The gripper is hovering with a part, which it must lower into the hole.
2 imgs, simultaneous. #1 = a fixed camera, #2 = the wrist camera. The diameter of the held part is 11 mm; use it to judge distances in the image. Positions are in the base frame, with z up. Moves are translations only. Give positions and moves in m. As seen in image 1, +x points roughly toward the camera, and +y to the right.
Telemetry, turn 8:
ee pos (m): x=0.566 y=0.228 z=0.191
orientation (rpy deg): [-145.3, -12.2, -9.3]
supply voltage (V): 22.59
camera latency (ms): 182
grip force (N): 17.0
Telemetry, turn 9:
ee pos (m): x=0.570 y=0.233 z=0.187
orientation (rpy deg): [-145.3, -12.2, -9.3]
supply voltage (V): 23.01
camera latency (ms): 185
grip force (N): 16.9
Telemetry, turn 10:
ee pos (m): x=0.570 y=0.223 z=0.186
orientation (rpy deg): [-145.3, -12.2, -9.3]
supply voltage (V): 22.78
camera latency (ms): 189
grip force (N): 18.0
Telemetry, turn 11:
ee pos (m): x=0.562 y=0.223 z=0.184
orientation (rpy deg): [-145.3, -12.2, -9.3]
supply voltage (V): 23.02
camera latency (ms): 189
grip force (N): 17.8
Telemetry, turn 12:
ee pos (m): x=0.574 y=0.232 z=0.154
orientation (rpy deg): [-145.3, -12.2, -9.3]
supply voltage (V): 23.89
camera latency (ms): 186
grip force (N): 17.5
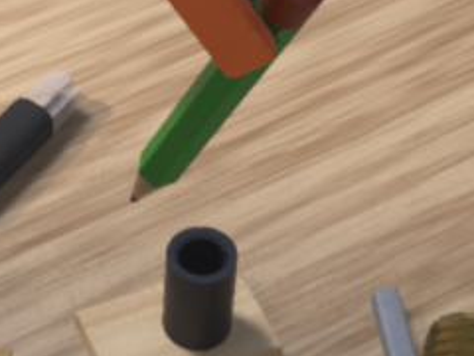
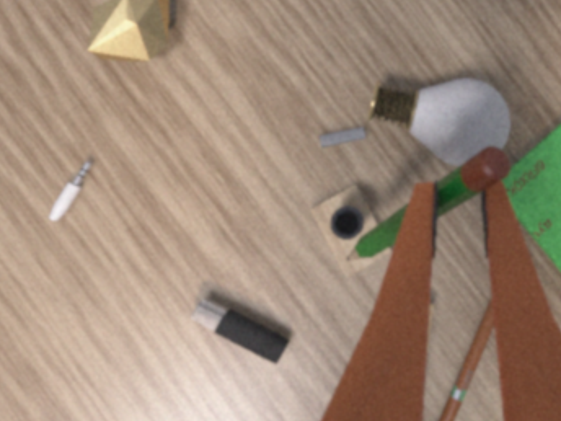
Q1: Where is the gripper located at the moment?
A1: x=0.574 y=0.232 z=0.154

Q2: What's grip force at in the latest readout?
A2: 17.5 N

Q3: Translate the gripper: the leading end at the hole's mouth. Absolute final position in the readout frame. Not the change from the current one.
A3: x=0.576 y=0.250 z=0.135

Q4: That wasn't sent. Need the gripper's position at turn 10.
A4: x=0.570 y=0.223 z=0.186

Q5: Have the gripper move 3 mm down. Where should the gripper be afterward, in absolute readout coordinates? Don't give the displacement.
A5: x=0.574 y=0.232 z=0.151
